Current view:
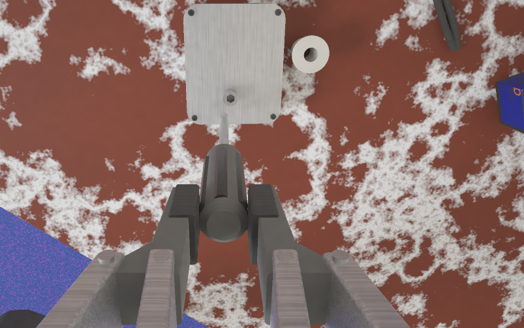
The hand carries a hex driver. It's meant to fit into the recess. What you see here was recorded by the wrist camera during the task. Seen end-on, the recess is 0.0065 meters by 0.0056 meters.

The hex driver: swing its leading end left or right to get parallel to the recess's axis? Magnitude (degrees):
left, 3°
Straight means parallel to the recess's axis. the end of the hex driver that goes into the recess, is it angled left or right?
right
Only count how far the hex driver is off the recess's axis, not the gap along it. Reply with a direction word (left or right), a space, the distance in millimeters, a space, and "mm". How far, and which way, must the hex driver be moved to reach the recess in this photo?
right 7.0 mm
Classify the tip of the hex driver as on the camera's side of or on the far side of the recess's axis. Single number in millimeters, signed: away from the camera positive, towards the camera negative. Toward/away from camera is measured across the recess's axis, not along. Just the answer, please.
+11.1
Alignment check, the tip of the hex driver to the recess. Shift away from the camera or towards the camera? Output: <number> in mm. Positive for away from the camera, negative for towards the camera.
-11.1
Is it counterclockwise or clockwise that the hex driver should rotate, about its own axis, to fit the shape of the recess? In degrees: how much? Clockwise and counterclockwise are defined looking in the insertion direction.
Hard to tell from this view: probably between 25° clockwise and 6° counterclockwise. I'd look again from closer, or from another side.
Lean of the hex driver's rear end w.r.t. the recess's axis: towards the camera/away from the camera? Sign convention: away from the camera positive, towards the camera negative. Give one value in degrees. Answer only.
-1
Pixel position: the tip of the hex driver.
(224, 115)
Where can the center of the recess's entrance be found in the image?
(230, 98)
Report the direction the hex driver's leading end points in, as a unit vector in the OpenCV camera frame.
[0.00, -0.35, 0.93]
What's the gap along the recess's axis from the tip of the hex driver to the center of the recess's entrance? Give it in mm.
Can't tell exactly from nearly end-on: roughly 0 to 21 mm. A side view would help.
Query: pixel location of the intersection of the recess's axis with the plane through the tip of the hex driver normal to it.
(230, 99)
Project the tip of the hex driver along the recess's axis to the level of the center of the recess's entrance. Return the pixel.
(224, 115)
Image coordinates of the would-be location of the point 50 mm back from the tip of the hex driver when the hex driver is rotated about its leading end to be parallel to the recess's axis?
(228, 140)
